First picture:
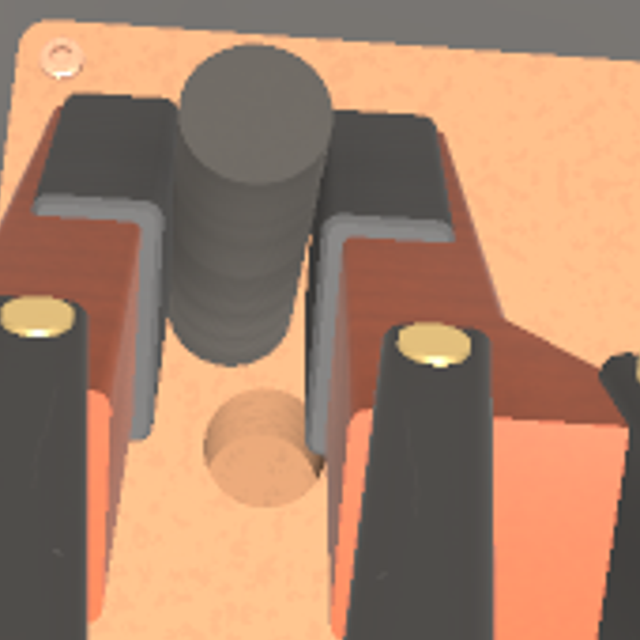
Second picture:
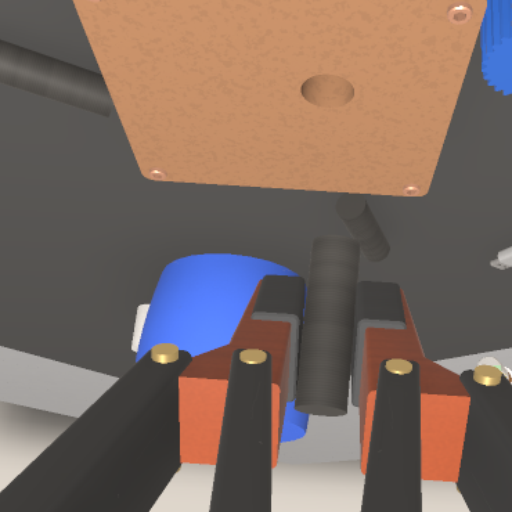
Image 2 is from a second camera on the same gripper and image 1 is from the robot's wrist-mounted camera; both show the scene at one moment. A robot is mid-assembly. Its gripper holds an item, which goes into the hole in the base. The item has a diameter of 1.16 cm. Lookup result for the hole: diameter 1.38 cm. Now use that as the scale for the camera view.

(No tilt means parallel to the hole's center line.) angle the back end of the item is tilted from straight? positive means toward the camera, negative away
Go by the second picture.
-2°

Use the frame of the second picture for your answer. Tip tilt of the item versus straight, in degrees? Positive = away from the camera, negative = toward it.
-2°

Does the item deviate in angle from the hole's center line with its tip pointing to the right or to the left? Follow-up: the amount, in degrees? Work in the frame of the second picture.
2° right

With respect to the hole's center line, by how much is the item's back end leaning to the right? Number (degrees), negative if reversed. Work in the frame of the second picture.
-2

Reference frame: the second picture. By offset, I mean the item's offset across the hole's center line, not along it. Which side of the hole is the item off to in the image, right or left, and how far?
Right, 4.6 mm

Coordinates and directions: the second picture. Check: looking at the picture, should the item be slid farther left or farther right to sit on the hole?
Farther left

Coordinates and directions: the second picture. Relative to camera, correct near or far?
Near

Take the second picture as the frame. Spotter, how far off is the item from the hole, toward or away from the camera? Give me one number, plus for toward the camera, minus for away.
-1.0 mm
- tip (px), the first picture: [230, 306]
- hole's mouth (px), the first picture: [265, 447]
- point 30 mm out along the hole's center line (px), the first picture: [273, 363]
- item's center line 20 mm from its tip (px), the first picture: [241, 219]
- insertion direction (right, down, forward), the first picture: [0.00, 0.40, 0.92]
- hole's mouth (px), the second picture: [327, 91]
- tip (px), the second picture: [336, 245]
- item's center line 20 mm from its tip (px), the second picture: [328, 325]
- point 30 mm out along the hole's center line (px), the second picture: [320, 194]
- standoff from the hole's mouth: 42.6 mm
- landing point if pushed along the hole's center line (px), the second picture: [345, 95]
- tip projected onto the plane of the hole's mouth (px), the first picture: [225, 435]

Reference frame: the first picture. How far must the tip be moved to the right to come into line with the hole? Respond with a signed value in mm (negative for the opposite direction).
4.6
